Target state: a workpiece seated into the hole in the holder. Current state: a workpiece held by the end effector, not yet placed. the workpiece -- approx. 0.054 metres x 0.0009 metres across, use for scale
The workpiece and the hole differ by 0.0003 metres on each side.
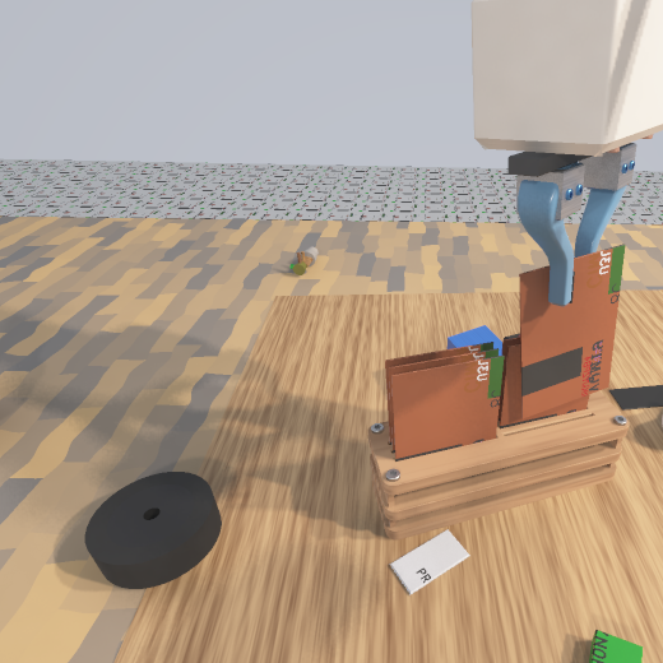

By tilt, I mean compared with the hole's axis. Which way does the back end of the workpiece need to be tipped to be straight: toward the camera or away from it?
The back end needs to be tipped away from the camera.

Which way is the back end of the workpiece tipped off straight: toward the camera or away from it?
The back end is tipped toward the camera.

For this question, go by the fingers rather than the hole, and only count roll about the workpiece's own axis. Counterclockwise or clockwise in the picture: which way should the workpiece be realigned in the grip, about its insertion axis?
counterclockwise

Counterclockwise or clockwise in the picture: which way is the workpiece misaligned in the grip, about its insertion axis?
clockwise

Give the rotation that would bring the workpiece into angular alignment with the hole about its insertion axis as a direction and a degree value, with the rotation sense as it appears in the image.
clockwise 2 deg

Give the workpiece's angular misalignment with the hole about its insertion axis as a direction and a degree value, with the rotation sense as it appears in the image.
anticlockwise 2 deg

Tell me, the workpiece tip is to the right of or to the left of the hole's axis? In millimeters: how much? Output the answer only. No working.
right, 7 mm

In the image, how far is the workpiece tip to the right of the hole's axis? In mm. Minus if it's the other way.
7

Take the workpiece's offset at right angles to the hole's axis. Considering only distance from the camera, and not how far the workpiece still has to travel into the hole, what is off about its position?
It is too far from the camera

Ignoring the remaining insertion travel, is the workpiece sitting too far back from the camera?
Yes.
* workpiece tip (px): (566, 402)
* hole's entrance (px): (549, 423)
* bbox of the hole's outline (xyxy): [505, 413, 592, 435]
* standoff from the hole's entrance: 10 mm
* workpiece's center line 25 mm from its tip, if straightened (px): (573, 364)
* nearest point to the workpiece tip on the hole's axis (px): (552, 409)
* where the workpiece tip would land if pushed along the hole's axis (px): (563, 416)
